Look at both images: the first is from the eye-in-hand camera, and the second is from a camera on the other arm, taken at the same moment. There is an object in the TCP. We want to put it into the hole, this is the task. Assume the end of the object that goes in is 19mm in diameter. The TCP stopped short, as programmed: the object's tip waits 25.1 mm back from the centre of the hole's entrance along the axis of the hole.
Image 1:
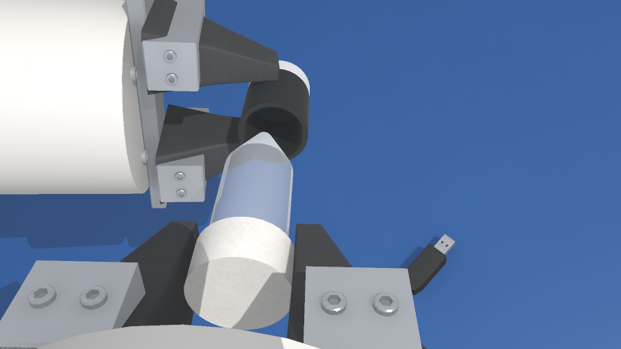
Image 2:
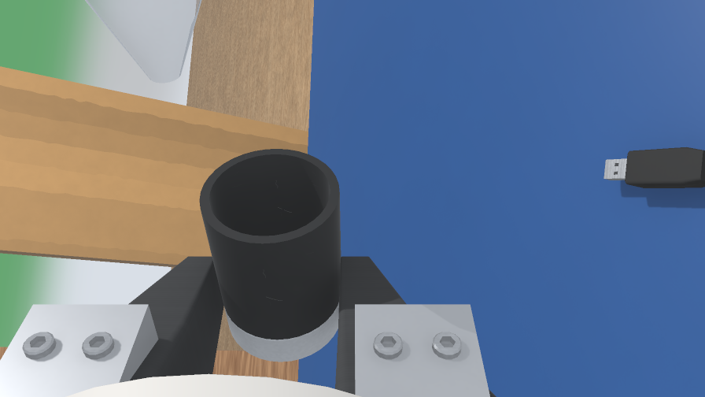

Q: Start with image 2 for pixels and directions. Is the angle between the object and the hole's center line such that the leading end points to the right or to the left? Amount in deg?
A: Left, 1 degree

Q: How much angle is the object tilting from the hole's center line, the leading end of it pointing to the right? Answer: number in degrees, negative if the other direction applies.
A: -1
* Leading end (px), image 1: [264, 138]
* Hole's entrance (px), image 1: [273, 133]
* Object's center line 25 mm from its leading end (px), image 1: [255, 189]
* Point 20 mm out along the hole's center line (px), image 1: [268, 165]
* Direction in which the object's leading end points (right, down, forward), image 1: [0.02, -0.59, 0.80]
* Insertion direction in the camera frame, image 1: [0.01, -0.58, 0.82]
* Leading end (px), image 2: [165, 74]
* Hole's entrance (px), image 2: [270, 192]
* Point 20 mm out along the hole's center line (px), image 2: [258, 98]
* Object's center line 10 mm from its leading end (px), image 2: [150, 11]
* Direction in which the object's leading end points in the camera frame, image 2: [-0.02, 0.73, 0.68]
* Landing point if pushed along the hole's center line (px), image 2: [195, 197]
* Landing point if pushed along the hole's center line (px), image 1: [270, 100]
